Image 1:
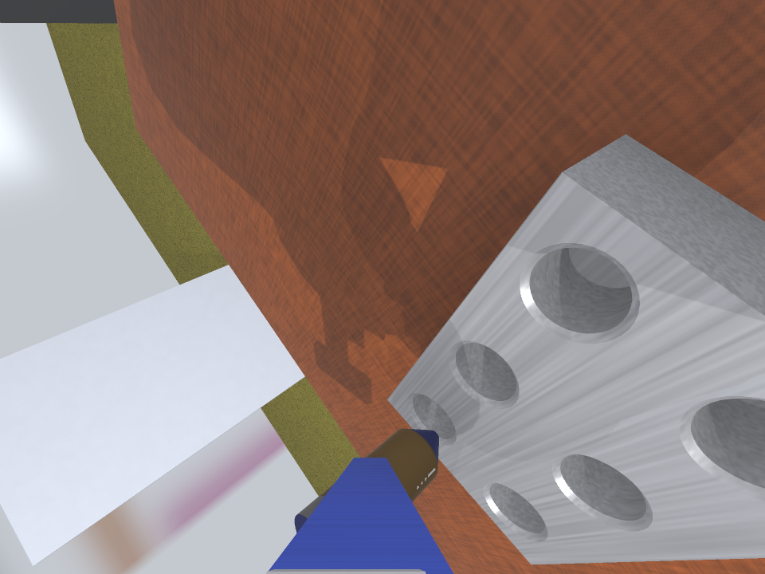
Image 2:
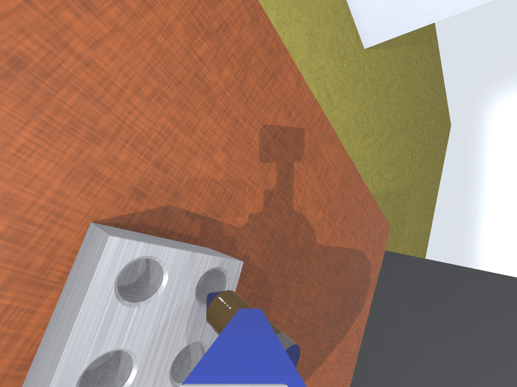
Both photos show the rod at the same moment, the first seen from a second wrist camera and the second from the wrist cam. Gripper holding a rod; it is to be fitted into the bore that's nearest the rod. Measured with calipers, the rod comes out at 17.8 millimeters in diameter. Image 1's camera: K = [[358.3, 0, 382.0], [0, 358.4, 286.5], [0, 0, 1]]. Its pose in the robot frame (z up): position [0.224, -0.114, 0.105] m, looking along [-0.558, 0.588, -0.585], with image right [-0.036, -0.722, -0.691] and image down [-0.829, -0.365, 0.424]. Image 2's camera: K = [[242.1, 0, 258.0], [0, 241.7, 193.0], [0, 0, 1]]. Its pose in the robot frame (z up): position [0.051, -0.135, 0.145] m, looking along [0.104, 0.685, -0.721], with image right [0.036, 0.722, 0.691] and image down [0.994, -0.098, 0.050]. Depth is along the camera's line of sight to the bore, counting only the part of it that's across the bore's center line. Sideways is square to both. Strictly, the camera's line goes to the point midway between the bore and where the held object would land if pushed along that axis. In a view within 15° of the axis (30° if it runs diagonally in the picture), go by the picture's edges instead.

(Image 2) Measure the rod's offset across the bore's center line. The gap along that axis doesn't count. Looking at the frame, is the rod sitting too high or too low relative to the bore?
Too low
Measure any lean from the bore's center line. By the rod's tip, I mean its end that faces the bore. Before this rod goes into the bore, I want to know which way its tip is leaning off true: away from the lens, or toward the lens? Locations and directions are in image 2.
Toward the lens
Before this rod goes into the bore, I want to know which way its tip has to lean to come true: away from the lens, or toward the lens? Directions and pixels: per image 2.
Away from the lens
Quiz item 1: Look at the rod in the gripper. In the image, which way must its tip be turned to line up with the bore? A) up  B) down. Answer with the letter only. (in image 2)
B
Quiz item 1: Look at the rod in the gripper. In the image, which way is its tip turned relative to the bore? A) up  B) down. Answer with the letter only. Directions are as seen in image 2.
A
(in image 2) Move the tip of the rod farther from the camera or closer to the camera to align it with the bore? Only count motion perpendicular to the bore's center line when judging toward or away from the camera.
farther
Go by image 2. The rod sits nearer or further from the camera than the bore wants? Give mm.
Nearer, 3 mm.
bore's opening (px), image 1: (430, 419)
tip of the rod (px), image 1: (434, 435)
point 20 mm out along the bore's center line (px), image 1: (392, 458)
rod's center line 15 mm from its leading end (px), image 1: (406, 462)
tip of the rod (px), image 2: (210, 296)
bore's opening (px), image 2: (213, 287)
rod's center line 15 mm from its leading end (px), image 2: (227, 313)
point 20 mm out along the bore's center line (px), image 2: (237, 301)
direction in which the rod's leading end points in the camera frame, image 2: [-0.68, -0.23, 0.70]
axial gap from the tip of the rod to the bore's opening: 5 mm
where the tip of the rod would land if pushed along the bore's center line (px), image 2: (205, 292)
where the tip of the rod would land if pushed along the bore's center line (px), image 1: (442, 426)
